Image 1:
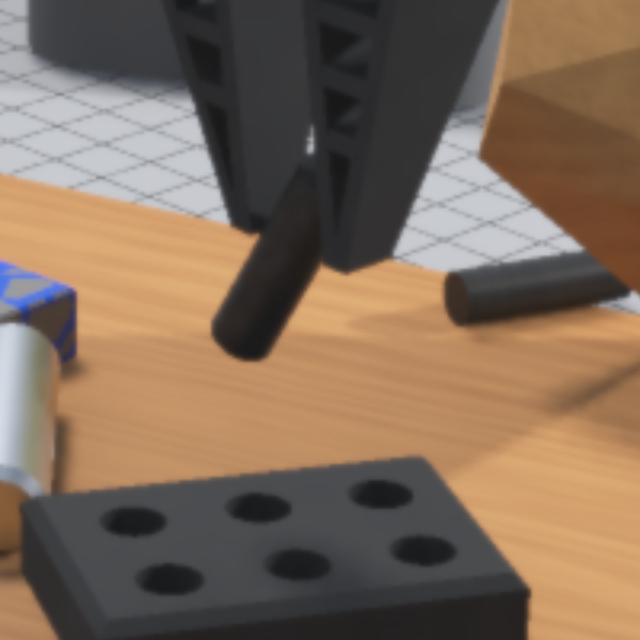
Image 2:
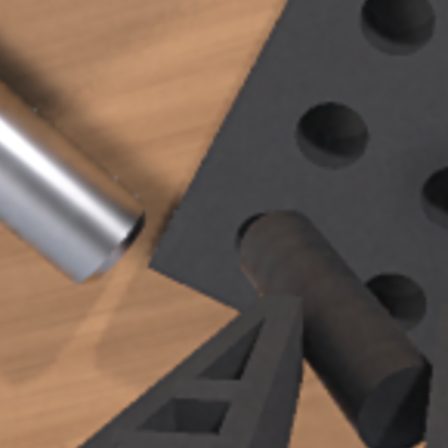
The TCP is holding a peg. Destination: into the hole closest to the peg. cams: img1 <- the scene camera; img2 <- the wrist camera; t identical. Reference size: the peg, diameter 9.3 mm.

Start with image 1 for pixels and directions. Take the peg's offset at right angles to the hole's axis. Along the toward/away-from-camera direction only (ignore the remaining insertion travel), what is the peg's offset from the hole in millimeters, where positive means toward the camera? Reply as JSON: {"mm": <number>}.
{"mm": -1.0}

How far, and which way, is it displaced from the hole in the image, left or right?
2.9 mm left

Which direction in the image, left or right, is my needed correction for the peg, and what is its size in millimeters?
Right, 2.9 mm

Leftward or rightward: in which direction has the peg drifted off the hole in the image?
Leftward

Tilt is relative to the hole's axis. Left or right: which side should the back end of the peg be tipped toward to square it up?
Left

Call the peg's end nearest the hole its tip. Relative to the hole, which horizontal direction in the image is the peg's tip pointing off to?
Left

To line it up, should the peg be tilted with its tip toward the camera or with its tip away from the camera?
Tilt it 22.6° with its tip toward the camera.

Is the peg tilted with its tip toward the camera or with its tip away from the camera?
It's tilted 22.6° with its tip away from the camera.

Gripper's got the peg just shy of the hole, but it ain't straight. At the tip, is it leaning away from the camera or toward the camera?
Away
